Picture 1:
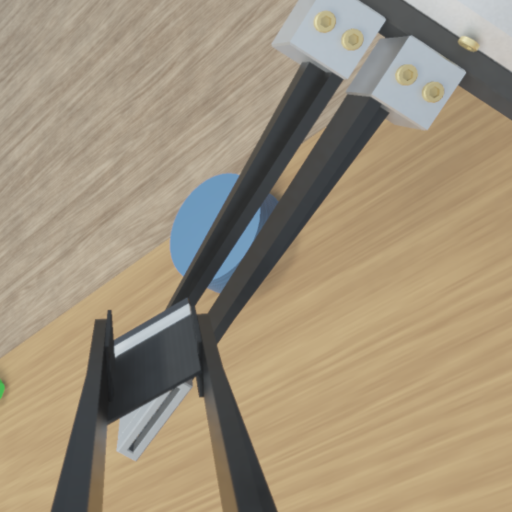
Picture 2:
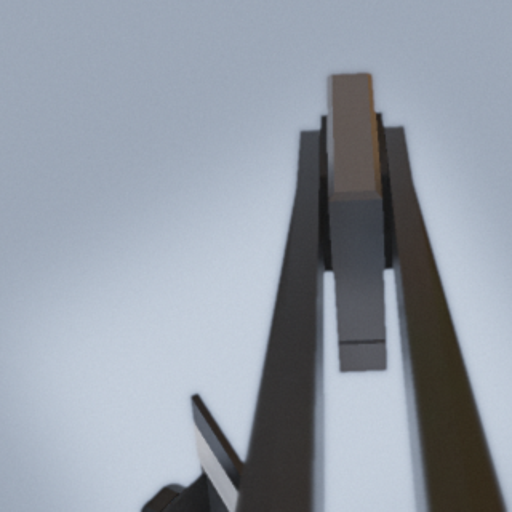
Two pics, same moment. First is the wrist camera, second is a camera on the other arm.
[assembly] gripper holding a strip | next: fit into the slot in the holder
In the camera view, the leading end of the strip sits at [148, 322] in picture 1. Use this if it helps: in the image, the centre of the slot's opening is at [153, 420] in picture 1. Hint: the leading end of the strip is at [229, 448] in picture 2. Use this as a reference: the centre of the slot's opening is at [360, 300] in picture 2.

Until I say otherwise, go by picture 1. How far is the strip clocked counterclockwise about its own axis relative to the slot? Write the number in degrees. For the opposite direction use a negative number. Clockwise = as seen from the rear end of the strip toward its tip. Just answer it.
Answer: -26.4

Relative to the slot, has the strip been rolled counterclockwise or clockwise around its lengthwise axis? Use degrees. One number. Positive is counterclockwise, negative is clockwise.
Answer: -26.4

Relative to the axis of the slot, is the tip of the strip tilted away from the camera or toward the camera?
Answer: away

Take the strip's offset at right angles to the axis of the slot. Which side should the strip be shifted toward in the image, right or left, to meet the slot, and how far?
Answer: Right, 2.4 mm

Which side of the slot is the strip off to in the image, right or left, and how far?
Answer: Left, 2.4 mm

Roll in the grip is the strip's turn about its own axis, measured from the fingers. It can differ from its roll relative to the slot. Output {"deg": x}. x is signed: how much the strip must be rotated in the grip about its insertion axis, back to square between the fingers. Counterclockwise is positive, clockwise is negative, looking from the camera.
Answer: {"deg": -29.2}

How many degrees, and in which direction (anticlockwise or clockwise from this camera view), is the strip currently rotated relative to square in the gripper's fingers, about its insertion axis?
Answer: 29.2°, anticlockwise

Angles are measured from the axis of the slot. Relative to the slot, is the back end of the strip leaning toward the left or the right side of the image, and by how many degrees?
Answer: Toward the right side, 2.4 degrees

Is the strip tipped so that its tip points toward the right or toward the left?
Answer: Its tip points toward the left.

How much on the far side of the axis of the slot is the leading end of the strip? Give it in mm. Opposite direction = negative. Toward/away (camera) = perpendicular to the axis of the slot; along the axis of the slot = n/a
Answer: -28.7

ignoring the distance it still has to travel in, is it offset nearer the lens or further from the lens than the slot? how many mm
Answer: nearer the lens, 28.7 mm
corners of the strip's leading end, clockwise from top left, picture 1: [108, 343], [187, 297], [190, 301], [110, 346]
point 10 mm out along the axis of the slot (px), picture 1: [152, 444]
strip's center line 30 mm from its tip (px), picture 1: [151, 381]
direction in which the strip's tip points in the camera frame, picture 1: [0.02, -0.31, 0.95]
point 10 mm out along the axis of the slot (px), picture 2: [362, 357]
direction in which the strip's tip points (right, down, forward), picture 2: [-0.05, -0.90, -0.43]
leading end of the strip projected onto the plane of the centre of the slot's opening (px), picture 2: [228, 442]
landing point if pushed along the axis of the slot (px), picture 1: [148, 320]

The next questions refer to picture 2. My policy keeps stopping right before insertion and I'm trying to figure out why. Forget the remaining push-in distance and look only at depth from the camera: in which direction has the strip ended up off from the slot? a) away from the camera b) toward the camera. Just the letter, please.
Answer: b

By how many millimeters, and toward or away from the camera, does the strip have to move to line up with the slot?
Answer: 22.8 mm away from the camera.
